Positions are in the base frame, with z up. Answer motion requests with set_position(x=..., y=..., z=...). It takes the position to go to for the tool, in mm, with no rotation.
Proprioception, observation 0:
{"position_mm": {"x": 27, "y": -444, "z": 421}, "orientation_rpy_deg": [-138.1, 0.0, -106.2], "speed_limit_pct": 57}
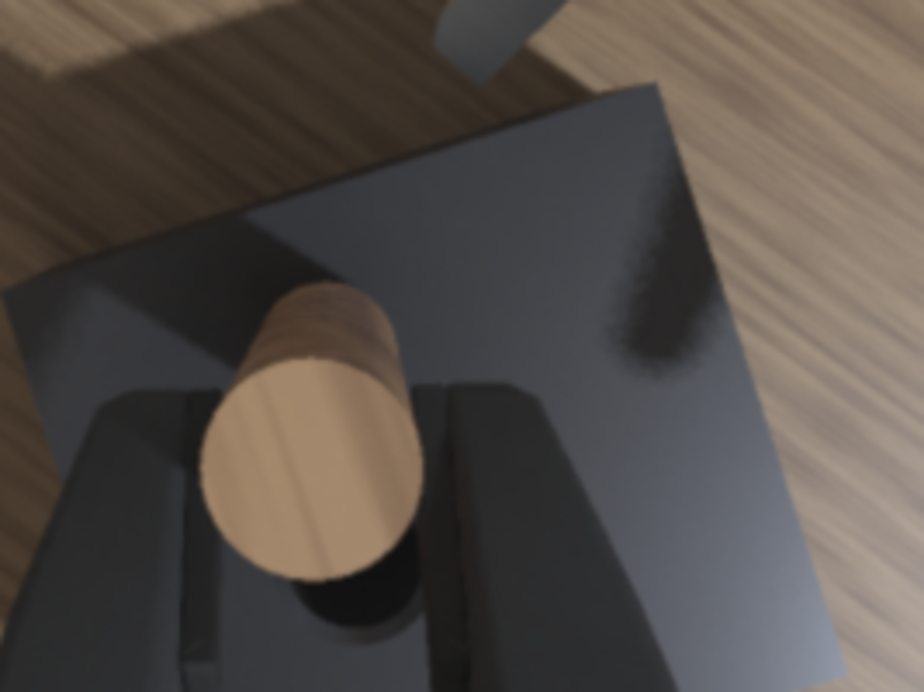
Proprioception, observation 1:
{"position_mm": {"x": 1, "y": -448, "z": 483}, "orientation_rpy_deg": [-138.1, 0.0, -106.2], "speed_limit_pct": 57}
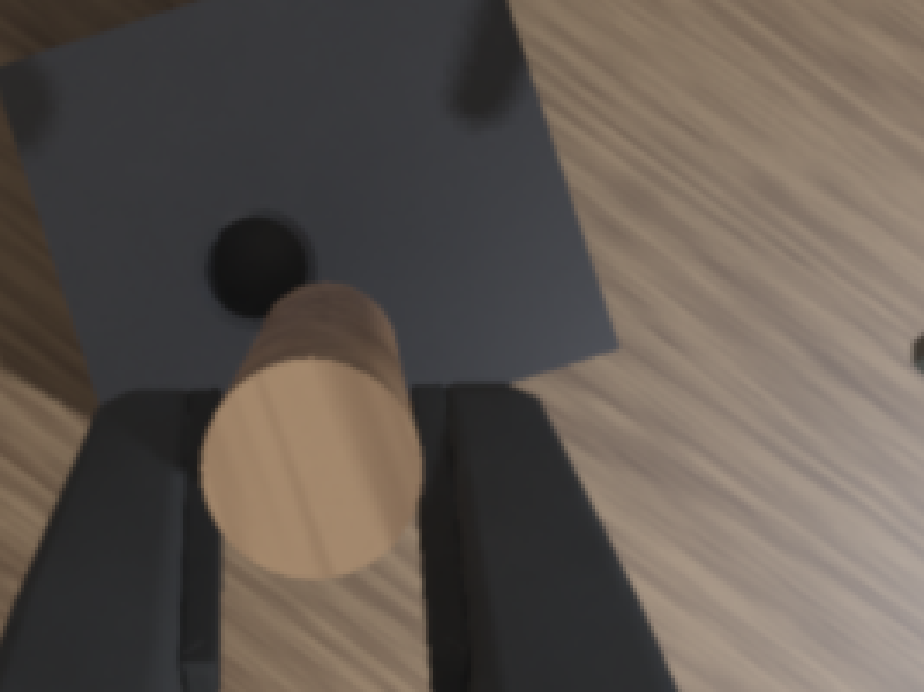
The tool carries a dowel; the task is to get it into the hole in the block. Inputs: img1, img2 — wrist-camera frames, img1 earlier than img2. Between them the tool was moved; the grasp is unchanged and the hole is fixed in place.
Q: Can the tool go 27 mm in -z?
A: set_position(x=1, y=-448, z=456)
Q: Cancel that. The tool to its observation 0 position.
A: set_position(x=27, y=-444, z=421)
